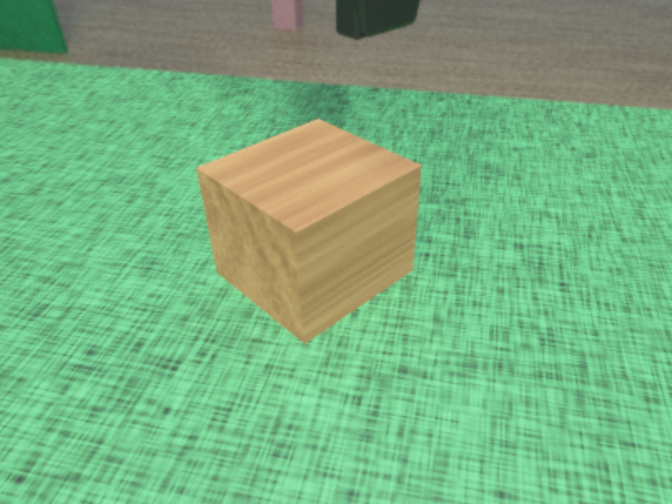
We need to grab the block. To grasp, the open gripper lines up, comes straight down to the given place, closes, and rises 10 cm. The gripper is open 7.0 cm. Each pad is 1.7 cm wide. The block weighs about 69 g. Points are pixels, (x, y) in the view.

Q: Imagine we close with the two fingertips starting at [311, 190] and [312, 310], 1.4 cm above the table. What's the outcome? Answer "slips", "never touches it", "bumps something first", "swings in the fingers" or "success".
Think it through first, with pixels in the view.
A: Way in: a finger hits the block at [296, 232].
Answer: bumps something first
